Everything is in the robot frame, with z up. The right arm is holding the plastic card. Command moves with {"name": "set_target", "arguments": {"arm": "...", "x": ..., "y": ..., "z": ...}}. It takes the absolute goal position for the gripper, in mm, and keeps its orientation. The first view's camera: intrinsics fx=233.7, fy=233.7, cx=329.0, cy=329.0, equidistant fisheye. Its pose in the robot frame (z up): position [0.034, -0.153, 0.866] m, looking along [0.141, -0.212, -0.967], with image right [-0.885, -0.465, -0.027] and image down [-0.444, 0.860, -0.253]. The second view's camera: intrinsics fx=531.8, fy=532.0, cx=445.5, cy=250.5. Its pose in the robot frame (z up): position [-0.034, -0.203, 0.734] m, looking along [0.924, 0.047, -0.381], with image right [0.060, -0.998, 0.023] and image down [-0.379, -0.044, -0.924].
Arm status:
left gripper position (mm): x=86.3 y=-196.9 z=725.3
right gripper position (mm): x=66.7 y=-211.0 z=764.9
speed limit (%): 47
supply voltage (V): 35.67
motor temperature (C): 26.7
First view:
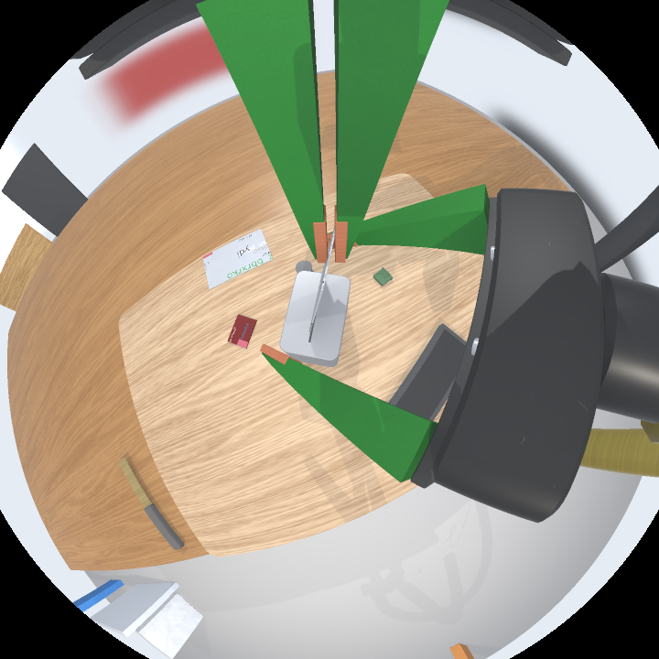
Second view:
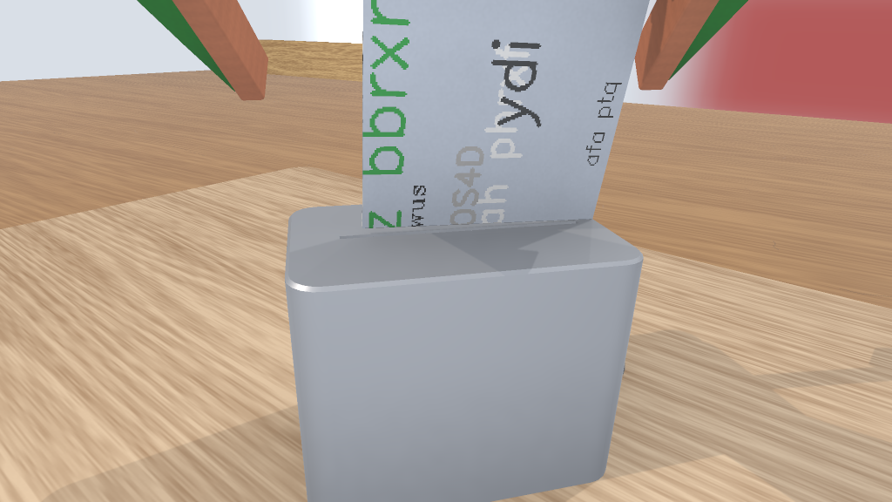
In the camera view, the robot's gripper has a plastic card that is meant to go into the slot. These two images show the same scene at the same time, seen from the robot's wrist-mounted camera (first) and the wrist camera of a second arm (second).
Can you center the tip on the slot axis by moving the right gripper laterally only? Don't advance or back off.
{"name": "set_target", "arguments": {"arm": "right", "x": 64.1, "y": -207.0, "z": 764.9}}
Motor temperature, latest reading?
26.7 C
